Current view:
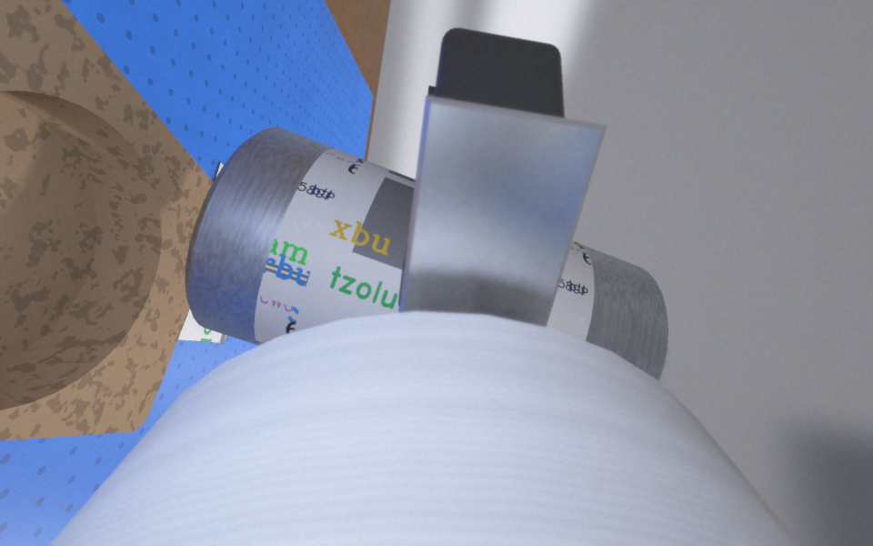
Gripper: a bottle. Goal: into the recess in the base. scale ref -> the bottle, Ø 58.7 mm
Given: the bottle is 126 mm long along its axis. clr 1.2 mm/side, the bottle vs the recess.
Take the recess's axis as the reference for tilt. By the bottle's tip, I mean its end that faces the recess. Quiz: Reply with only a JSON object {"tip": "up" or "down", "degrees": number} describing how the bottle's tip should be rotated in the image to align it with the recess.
{"tip": "down", "degrees": 9.8}
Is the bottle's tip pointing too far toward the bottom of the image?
No
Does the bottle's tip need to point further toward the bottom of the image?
Yes
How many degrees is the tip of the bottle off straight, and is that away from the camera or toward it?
5.7°, toward the camera
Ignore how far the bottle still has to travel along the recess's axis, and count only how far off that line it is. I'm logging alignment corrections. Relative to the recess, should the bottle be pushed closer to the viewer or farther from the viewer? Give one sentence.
It should be pushed closer to the viewer.
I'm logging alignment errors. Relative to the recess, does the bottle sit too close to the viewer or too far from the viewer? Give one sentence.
It sits too far from the viewer.
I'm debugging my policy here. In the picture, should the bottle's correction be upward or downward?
Downward
